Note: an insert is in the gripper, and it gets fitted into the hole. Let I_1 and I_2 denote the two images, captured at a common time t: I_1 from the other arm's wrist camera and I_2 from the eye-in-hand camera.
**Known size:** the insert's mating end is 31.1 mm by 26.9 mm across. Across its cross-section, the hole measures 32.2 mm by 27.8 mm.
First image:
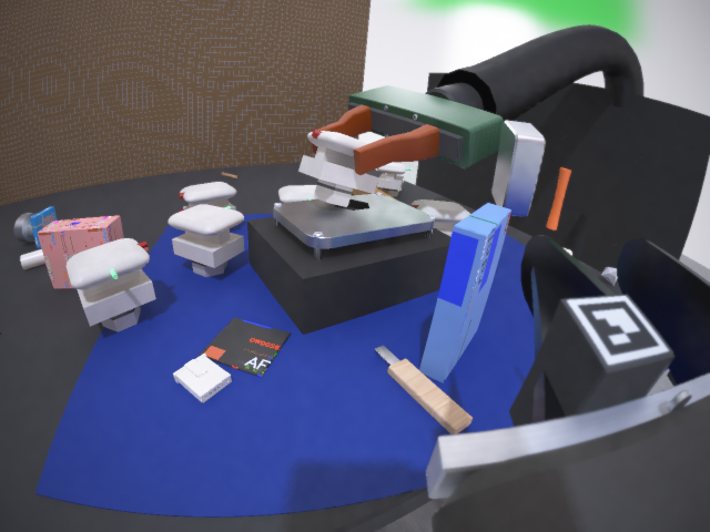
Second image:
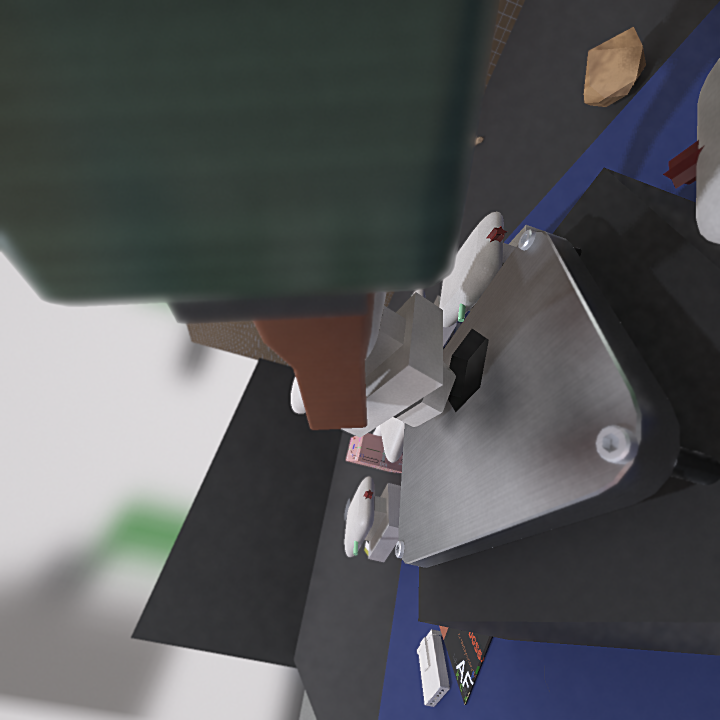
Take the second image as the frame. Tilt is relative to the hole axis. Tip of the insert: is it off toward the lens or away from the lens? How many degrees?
Away from the lens, 11.4°

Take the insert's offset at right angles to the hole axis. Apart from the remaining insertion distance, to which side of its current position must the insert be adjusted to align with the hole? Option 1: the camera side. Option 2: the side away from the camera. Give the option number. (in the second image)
1

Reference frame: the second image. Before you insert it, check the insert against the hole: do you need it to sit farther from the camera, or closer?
Closer

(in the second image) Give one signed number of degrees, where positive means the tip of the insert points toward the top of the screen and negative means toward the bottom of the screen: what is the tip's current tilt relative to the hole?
-12.1

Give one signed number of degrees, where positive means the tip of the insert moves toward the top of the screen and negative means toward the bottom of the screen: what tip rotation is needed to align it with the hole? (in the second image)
12.1

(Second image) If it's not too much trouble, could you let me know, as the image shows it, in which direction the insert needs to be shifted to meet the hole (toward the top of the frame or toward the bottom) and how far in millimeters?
Toward the top of the frame, 12.5 mm

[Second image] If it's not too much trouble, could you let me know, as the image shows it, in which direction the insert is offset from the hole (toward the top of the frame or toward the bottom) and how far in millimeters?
Toward the bottom of the frame, 12.5 mm
